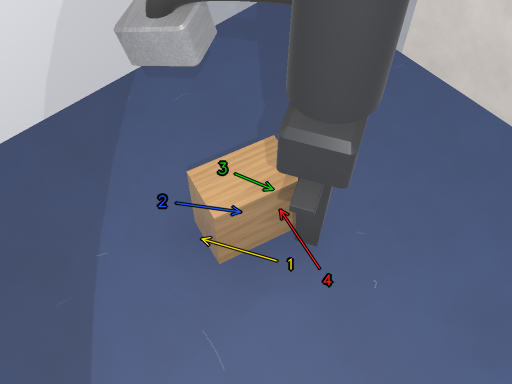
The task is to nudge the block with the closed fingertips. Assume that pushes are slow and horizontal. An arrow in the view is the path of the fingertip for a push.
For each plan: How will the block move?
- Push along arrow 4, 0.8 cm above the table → It slides, and turns counterclockwise by about 30° (seen from above).
